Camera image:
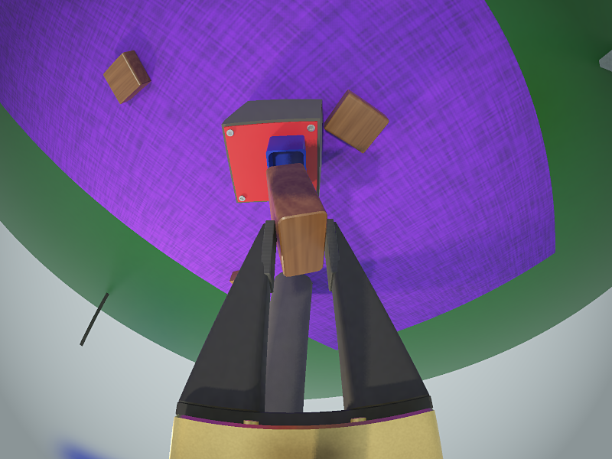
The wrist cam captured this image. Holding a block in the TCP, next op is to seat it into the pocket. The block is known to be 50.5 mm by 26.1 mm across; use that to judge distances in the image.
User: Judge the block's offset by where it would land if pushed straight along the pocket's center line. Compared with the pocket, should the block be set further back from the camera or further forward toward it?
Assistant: Further back
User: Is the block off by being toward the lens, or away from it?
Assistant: Toward the lens, 4.1 mm.
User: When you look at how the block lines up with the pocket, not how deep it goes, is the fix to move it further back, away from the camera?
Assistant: Yes
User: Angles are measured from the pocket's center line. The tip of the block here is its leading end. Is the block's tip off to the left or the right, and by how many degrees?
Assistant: The left, 12°
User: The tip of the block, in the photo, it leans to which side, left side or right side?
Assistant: left
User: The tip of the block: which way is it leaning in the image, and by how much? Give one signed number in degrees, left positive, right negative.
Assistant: 12°
